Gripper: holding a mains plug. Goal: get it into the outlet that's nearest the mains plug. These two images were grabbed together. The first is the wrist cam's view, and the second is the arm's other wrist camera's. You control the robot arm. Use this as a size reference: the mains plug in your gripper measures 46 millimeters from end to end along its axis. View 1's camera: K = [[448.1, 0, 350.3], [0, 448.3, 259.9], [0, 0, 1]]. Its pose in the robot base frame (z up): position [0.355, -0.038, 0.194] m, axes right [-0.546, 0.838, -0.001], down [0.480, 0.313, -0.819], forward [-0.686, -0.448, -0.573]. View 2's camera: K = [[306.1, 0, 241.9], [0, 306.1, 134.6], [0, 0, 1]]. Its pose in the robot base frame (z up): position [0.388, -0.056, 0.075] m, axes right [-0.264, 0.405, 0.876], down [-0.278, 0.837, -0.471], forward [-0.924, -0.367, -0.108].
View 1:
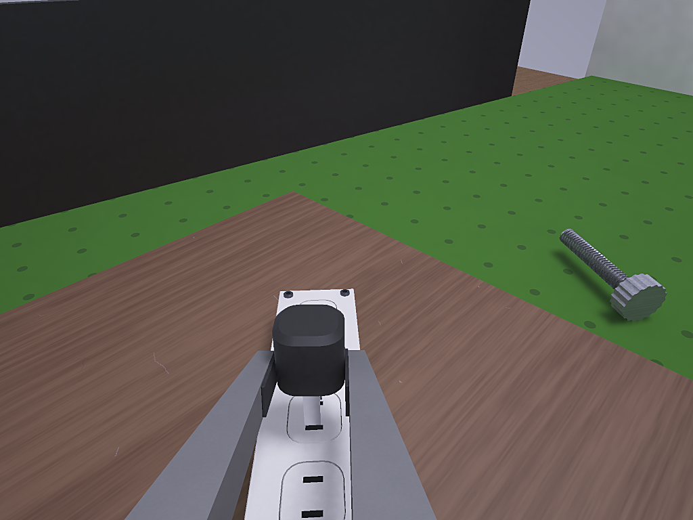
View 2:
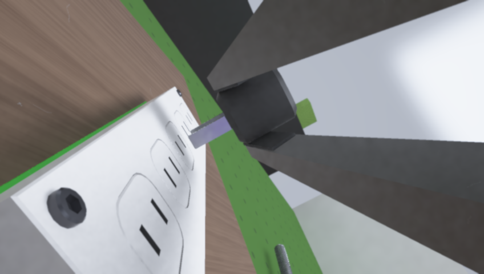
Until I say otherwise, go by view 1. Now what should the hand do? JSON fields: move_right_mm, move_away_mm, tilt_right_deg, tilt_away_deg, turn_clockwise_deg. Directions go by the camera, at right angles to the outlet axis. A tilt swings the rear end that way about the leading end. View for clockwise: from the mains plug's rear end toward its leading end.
{"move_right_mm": 0.2, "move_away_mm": 3.5, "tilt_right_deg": -1, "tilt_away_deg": 0, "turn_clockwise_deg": -2}
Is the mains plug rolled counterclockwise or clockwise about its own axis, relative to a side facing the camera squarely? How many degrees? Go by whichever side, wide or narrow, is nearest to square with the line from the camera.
clockwise, 5°
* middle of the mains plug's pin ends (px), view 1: (313, 411)
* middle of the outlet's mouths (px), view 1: (314, 415)
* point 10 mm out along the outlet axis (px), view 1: (313, 397)
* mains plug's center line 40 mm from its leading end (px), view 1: (309, 332)
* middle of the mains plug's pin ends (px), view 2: (192, 139)
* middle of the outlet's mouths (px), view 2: (180, 144)
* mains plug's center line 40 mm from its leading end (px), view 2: (272, 95)
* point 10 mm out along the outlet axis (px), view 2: (200, 133)
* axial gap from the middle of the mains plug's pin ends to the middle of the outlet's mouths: 6.2 mm
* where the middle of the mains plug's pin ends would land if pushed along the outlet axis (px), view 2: (180, 146)
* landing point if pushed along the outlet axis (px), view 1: (314, 421)
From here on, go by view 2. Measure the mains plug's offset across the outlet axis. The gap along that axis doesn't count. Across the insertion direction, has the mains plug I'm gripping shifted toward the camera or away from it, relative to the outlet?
It has shifted toward the camera.
